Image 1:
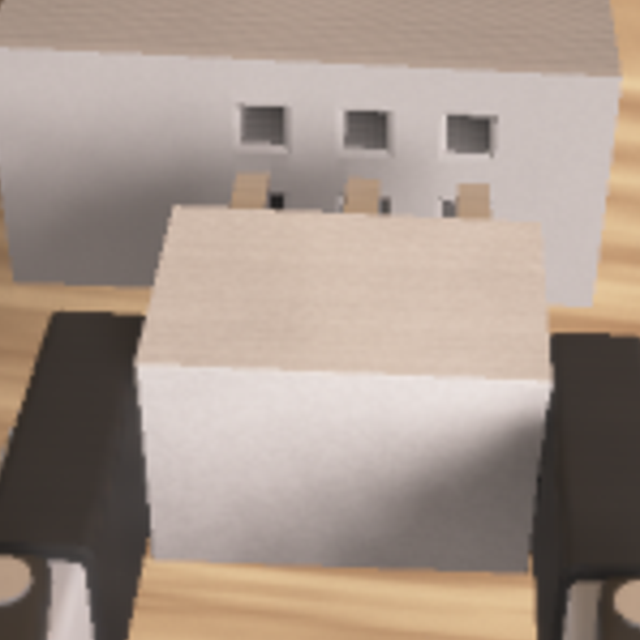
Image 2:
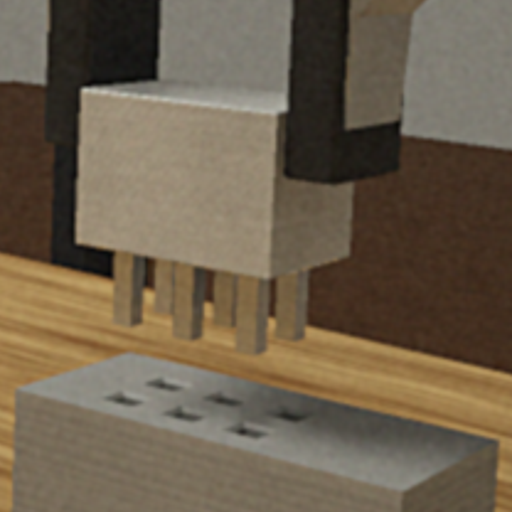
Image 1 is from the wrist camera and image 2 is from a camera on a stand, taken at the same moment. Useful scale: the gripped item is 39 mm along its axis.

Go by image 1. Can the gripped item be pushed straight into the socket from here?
Yes. It's lined up and straight, so push it straight in.

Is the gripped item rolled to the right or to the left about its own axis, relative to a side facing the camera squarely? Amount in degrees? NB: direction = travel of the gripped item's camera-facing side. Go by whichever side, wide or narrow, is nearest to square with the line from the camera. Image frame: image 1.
Left, 2.9 degrees
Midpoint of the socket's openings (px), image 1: x=363, y=176
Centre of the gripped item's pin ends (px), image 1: x=362, y=236
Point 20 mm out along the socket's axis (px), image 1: x=355, y=275
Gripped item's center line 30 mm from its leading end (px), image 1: x=347, y=411
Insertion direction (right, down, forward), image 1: [0.00, -0.61, 0.79]
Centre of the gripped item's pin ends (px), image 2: x=207, y=331
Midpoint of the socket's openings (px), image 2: x=207, y=406
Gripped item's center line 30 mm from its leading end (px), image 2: x=216, y=151
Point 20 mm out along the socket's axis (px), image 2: x=212, y=287
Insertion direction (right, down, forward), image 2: [-0.03, 0.99, 0.11]
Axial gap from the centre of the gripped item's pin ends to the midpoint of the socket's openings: 13 mm
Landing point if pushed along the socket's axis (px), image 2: x=204, y=405
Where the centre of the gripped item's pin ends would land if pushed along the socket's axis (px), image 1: x=367, y=175
